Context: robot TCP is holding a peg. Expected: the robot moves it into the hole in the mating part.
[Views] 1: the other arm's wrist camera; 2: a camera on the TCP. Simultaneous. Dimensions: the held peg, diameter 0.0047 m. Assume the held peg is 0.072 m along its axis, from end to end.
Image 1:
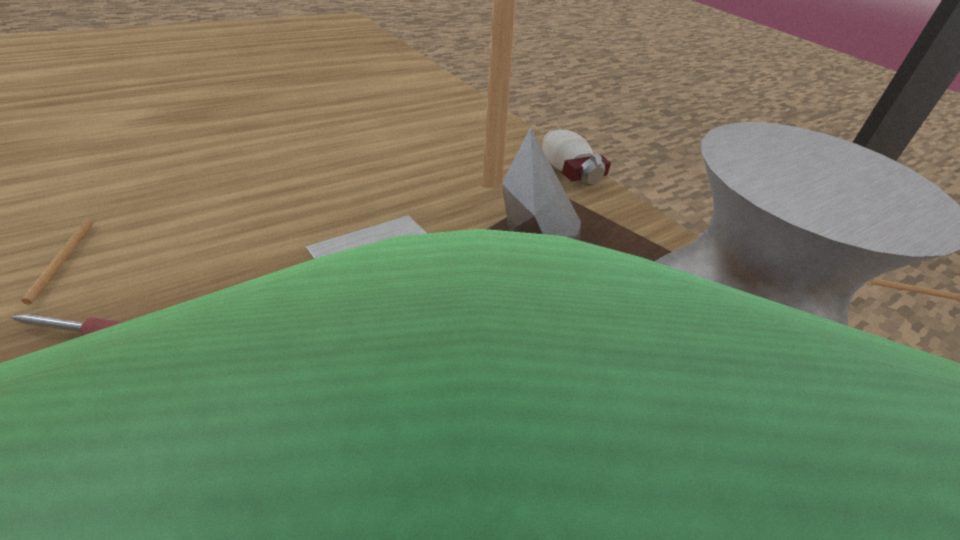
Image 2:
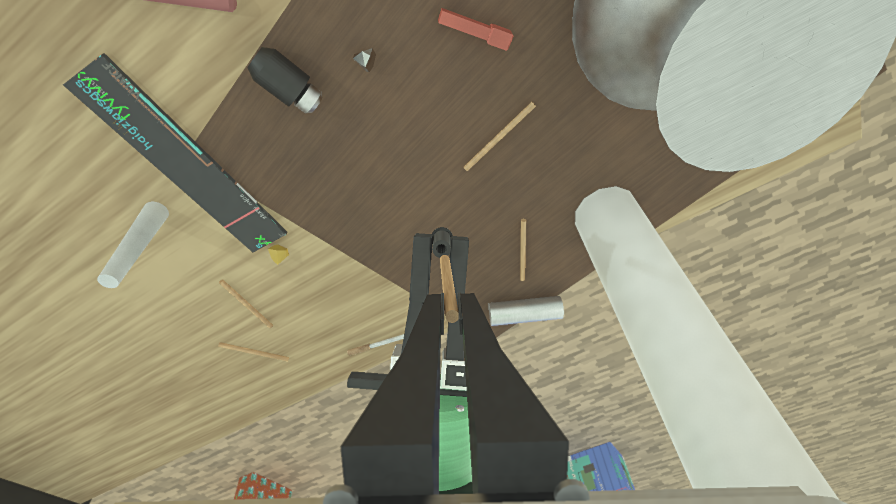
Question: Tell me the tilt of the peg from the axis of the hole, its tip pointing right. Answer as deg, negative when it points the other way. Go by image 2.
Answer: -2

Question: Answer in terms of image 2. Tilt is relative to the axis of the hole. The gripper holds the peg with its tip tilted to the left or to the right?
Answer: The tip is tilted to the left.

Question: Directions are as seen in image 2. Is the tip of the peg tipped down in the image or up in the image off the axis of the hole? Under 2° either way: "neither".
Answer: neither
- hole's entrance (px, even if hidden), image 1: (482, 272)
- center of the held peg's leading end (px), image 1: (492, 187)
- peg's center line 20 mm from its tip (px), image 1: (498, 95)
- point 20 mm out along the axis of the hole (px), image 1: (484, 188)
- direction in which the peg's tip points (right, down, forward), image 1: [-0.06, 0.96, 0.26]
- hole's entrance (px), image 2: (441, 249)
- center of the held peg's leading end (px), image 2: (444, 259)
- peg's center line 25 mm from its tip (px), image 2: (446, 275)
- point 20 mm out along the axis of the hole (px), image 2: (441, 259)
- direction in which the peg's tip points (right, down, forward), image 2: [-0.04, -0.26, 0.97]
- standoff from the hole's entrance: 20 mm
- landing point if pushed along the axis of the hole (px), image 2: (444, 249)
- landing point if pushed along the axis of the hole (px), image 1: (489, 272)

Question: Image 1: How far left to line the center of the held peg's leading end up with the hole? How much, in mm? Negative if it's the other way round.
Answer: +2
